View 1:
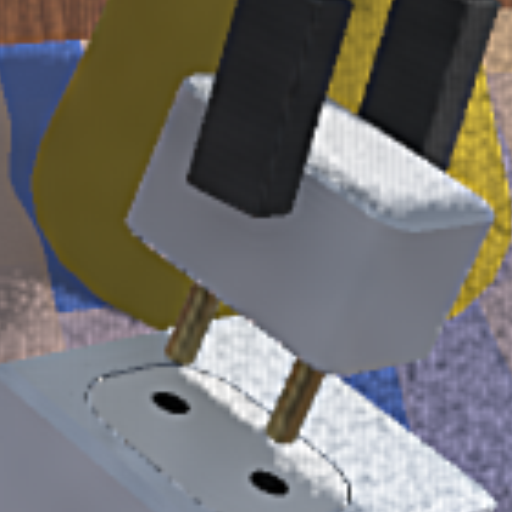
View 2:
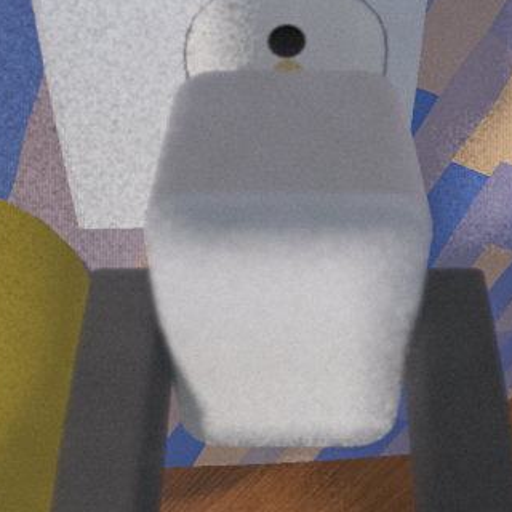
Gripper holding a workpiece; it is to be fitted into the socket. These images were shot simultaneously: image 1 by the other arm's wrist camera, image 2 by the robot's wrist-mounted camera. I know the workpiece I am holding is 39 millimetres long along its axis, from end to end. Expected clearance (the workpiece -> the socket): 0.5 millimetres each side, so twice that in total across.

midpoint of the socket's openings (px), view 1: x=219, y=442
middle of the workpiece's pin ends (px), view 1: x=227, y=397
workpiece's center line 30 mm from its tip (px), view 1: x=313, y=204
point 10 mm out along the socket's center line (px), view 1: x=244, y=380
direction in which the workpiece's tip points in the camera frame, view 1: [-0.34, 0.86, 0.37]
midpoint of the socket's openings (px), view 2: x=285, y=99
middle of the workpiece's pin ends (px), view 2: x=288, y=130
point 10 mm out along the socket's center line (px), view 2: x=288, y=137
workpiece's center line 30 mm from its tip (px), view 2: x=288, y=285
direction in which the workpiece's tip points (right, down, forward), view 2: [0.00, -0.69, 0.72]
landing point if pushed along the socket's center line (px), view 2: x=286, y=107
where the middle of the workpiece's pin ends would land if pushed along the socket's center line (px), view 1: x=211, y=436
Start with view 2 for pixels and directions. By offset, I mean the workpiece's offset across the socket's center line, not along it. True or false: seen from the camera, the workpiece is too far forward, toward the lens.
False
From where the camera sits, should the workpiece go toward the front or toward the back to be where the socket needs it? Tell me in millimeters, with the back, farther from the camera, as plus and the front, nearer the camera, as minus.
-1.4 mm
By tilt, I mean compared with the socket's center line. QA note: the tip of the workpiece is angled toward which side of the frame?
Right
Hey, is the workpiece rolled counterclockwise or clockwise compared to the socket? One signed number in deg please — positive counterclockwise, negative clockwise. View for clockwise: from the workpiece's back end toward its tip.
1
